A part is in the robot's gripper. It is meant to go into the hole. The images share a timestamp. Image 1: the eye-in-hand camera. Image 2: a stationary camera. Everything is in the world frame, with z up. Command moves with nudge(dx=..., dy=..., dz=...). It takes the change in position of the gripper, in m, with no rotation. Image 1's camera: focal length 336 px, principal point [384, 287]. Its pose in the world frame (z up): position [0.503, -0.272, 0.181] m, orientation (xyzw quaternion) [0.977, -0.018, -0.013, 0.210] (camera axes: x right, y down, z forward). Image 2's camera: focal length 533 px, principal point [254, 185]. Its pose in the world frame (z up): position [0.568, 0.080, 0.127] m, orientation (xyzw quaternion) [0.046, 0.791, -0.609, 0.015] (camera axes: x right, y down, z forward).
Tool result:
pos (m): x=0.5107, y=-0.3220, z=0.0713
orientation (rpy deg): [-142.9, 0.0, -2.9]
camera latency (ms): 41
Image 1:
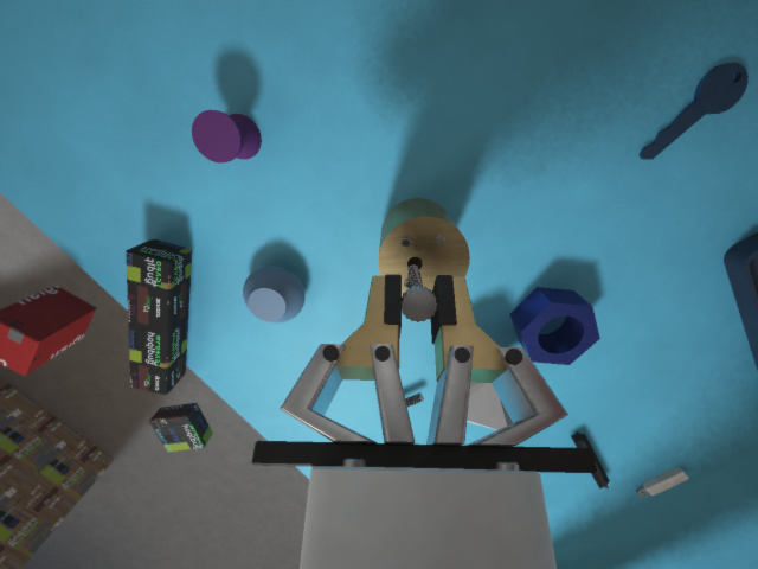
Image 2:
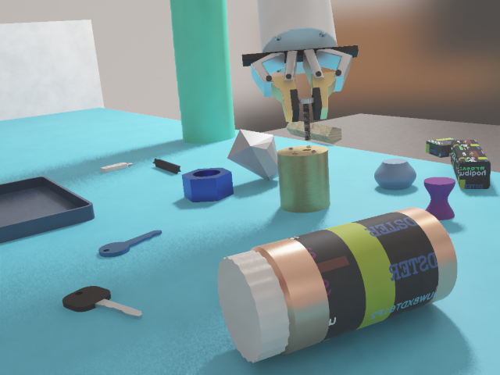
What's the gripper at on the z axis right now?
0.0713
